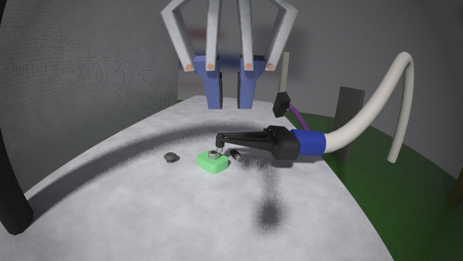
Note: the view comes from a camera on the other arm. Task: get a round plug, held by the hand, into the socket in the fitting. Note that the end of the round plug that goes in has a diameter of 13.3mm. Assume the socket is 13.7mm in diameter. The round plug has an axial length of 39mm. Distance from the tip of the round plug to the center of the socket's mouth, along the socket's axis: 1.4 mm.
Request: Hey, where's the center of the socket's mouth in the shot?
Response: (213, 152)

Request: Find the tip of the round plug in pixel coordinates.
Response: (219, 152)

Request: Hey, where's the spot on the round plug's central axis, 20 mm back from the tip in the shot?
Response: (220, 142)

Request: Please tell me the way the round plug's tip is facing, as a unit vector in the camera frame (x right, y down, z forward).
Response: [-0.08, 0.95, 0.29]

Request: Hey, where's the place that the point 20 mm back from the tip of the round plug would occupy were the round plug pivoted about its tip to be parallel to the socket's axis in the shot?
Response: (220, 143)

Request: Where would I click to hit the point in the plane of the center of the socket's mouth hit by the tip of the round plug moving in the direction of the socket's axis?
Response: (219, 152)

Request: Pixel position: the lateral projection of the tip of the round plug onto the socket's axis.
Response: (213, 151)

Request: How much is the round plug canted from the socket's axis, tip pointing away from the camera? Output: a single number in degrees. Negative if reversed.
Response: -1.6

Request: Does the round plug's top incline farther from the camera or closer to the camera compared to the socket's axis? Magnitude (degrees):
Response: 1.6 degrees farther

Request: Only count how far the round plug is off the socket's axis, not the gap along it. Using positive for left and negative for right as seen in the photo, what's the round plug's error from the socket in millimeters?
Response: -11.3 mm

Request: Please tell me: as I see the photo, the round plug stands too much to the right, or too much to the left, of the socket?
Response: Too much to the right
